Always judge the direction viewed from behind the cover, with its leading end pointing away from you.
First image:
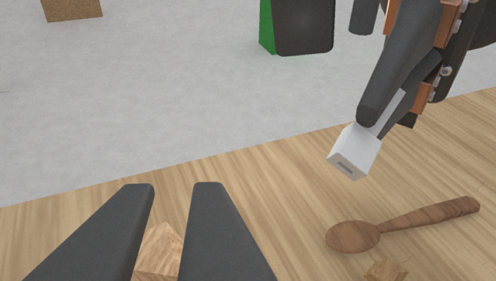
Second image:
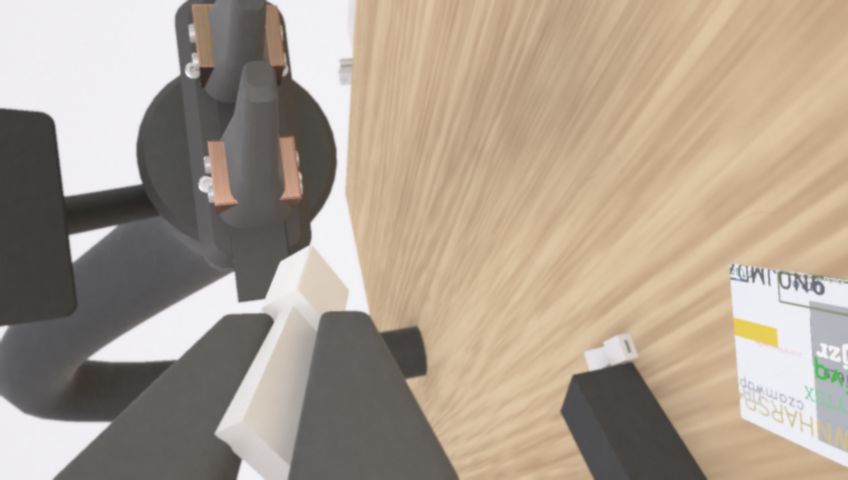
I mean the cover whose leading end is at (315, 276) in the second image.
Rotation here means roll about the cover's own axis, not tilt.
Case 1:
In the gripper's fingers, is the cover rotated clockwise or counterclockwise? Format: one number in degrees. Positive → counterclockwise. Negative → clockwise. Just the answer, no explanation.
31

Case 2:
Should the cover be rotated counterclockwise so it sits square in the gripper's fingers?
no
